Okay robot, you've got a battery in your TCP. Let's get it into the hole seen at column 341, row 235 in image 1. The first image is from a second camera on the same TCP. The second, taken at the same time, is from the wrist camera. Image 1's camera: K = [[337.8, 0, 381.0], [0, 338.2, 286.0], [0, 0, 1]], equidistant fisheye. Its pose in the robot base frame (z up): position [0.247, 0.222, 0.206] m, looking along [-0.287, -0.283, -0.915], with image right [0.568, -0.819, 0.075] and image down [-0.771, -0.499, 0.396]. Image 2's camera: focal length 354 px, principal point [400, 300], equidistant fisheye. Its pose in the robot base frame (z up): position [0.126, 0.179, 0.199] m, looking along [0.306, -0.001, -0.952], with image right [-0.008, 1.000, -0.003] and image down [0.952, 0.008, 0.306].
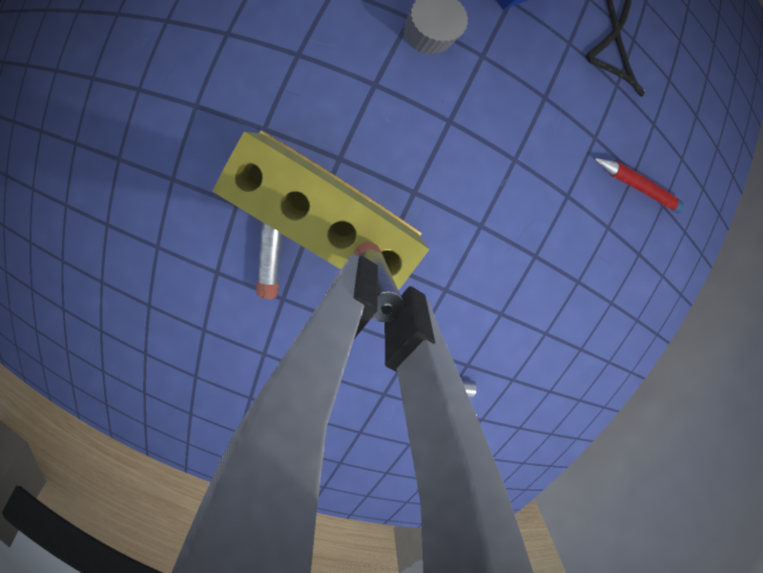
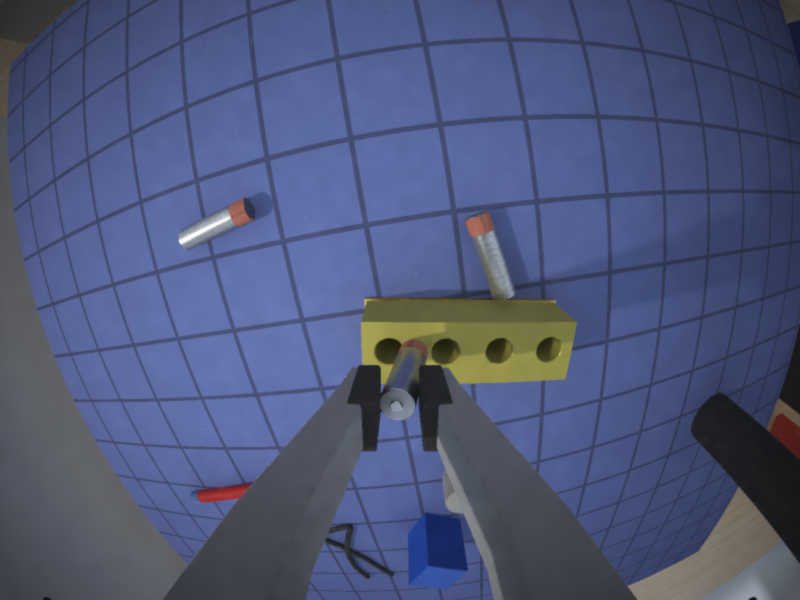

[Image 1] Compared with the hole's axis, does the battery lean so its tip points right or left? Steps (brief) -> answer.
Tip at [367, 254]
50 mm back along its center line: [386, 308]
If it were straight, that would be at [371, 294]
The difference has a component of 15.0 px right
At about 2.58 px/mm, that's 15.0 / 2.58 = 5.8 mm
Its back end leans asin(5.8 / 50) = 7° that way, so its tip points left
So: left
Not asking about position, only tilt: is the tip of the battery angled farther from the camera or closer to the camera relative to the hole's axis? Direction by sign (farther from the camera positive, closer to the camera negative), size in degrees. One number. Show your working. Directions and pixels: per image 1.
If it were straight, the battery would be seen about 18° from end-on
It's seen about 26° from end-on
Its back end leans 26 - 18 = 8° farther from the camera, so its tip points closer to the camera
So: -8
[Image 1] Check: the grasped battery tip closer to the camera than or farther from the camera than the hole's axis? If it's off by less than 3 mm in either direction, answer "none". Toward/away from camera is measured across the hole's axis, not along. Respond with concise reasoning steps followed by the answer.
Image 1: tip at [367, 254], hole at [341, 235]
Image 2: tip at [414, 352], hole at [445, 352]
Let g be the gap along the axis, d the offset away from image 1's camera, and s the offset to the right in image 1
s ≈ 13.1 mm
In image 1 it looks 8.0 mm out along the axis: 0.26 g + 0.96 d - 0.14 s = 8.0
In image 2 it looks -3.9 mm out along the axis: 0.46 g - 0.85 d + 0.26 s = -3.9
Solving: g = 2.0 mm, d = 9.7 mm
So: farther
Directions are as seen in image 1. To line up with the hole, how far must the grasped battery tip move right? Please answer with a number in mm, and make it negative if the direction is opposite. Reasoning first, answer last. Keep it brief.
Tip at [367, 254], hole at [341, 235]
Gap along the axis ≈ 2.2 mm
Pushed straight in, it lands at [367, 253]
Its miss has a component of 25.2 px right
Scale that way ≈ 1.92 px/mm
Offset = 25.2 / 1.92 = 13.1 mm
So: -13.1
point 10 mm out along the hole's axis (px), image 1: [341, 240]
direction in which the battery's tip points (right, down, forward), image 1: [-0.19, -0.50, 0.85]
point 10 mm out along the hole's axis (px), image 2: [447, 361]
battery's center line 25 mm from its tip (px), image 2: [406, 375]
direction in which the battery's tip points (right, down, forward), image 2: [0.17, -0.27, 0.95]
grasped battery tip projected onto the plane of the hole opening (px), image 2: [413, 350]
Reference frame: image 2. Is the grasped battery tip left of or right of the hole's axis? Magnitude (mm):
15.8 mm left
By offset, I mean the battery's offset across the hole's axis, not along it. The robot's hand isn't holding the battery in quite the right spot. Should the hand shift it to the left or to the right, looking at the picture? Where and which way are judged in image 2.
It should shift it to the right.
